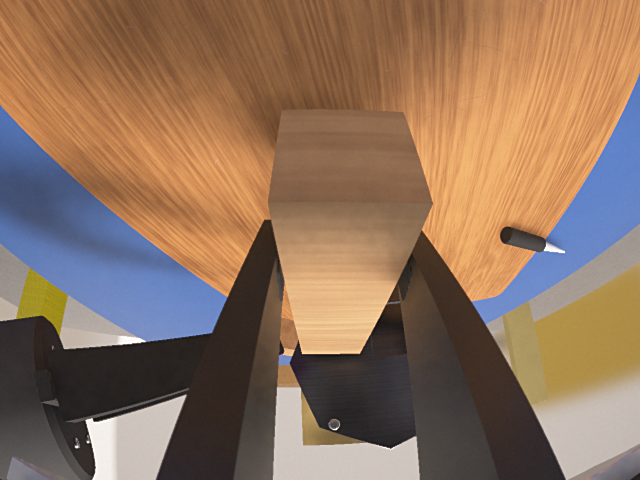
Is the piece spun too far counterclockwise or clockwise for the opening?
Clockwise
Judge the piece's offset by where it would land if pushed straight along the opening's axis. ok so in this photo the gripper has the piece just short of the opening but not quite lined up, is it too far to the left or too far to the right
too far to the left
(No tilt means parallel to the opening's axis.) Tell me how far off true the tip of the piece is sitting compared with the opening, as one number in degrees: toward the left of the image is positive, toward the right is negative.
6°
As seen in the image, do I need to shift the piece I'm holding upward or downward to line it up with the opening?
upward
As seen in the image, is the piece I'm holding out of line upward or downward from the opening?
downward
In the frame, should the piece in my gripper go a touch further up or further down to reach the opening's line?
up
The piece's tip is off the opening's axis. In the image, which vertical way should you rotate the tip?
Up
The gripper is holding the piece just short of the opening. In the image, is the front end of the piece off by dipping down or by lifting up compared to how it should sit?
down
